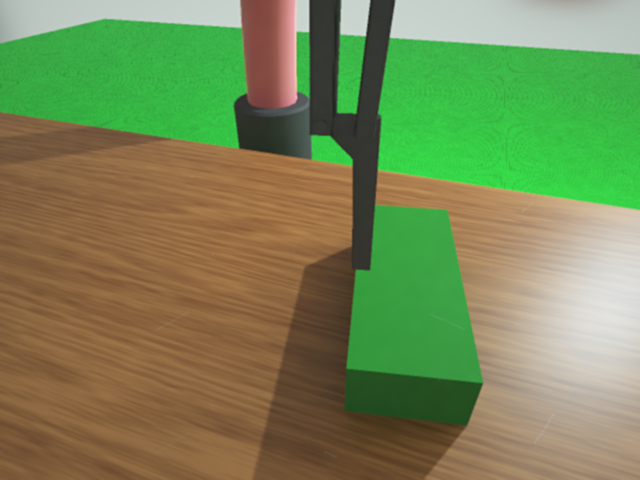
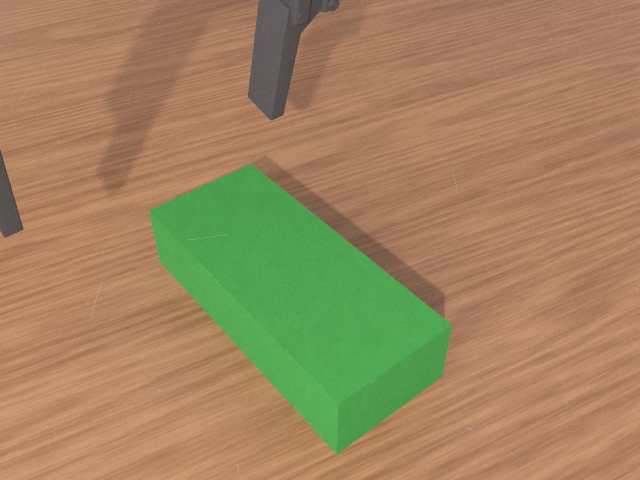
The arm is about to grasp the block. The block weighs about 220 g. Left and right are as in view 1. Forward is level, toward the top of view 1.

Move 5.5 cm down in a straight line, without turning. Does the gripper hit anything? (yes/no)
yes
